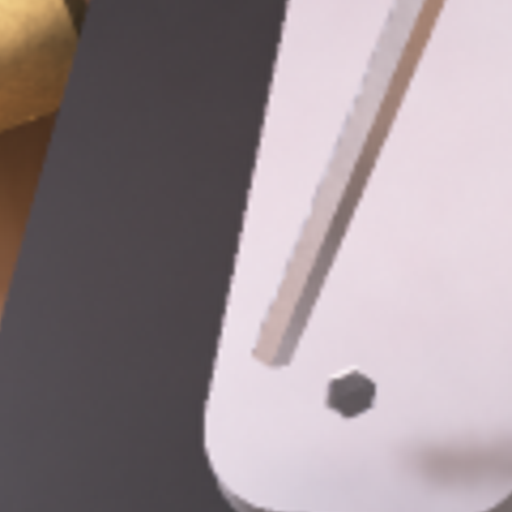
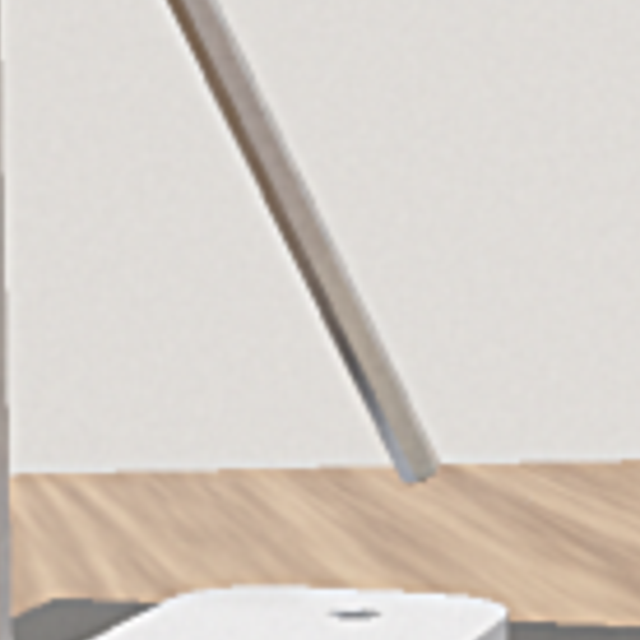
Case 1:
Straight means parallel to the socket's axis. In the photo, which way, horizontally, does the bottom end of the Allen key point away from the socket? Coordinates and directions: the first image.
Left
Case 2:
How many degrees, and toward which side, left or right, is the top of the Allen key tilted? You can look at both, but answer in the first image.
26 degrees, right
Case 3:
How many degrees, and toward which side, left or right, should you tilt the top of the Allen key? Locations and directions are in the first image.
26 degrees, left
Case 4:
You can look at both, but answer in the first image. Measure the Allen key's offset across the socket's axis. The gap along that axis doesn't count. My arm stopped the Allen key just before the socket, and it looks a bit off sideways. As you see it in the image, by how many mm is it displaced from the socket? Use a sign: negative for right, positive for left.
+5.2 mm
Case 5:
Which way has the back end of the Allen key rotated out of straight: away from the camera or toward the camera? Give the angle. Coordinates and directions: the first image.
Away from the camera, 13°
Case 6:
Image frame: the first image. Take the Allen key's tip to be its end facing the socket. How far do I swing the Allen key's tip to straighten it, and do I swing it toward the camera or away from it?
13°, away from the camera
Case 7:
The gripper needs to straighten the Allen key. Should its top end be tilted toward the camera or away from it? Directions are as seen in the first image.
toward
